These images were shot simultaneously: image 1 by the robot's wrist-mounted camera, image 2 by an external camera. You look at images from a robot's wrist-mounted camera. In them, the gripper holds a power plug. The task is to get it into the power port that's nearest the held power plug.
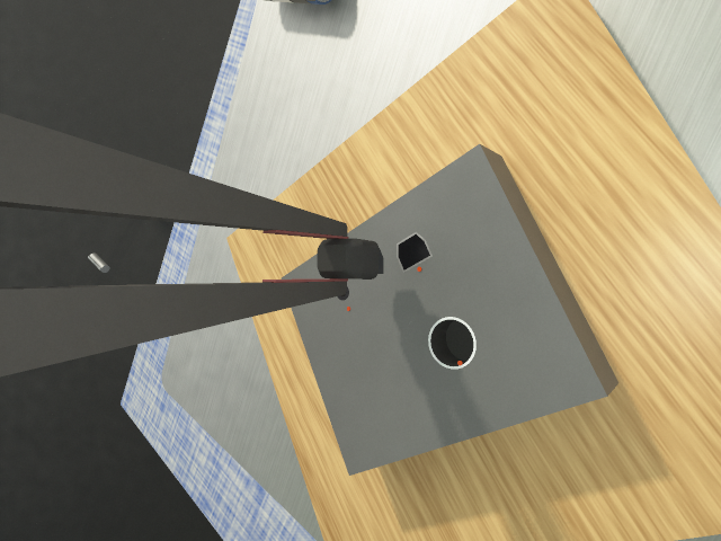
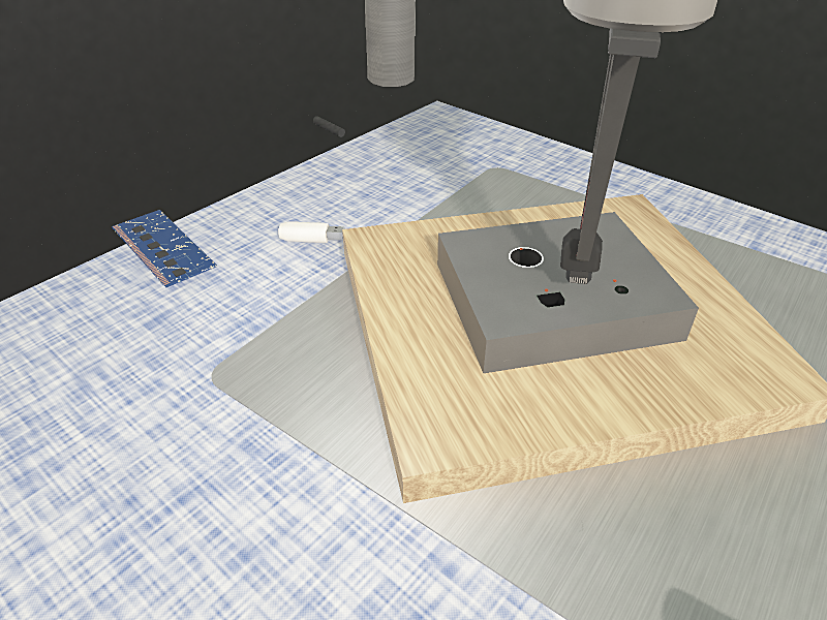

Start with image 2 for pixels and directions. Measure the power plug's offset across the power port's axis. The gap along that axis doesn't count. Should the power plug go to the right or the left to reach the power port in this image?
The left
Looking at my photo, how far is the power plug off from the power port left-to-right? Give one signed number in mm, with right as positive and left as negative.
+11.4 mm
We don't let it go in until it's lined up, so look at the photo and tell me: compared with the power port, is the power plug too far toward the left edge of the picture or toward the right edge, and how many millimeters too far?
Toward the right edge, 11.4 mm
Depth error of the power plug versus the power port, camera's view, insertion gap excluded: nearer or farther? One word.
farther
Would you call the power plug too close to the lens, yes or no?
No
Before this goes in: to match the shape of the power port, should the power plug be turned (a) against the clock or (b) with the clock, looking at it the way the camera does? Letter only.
a
